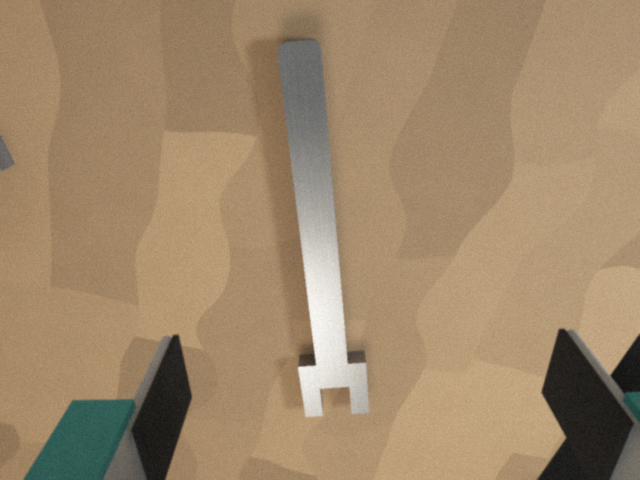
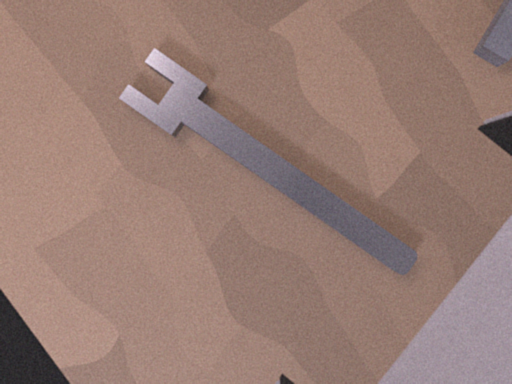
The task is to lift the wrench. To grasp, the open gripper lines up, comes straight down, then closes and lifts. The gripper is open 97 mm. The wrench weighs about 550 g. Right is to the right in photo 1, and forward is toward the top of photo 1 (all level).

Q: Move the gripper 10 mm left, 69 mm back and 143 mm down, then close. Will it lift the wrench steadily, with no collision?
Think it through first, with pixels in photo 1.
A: Open fingertips: (246, 285) and (403, 283)
Their height above the table: 8 mm
Way in: clear.
The fingers overlap it by 4 mm from their tips.
Width at the pads: 21 mm
Once gripped, the pads press on it head-on.
Weight: about 550 g
Center of mass: (323, 278), 4 mm horizontally from the middle of where it's gripped
The pads can hold that.
Answer: Yes.

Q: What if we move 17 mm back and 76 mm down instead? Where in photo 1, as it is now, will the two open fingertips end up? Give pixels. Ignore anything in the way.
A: (237, 271) and (462, 267)

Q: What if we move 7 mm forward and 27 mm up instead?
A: (148, 430) and (613, 424)

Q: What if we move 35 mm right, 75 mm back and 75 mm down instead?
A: (318, 373) and (517, 370)

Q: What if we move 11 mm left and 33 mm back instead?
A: (165, 448) and (487, 444)

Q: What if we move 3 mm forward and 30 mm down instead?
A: (209, 291) and (510, 286)

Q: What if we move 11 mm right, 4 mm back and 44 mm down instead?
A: (250, 286) and (522, 281)
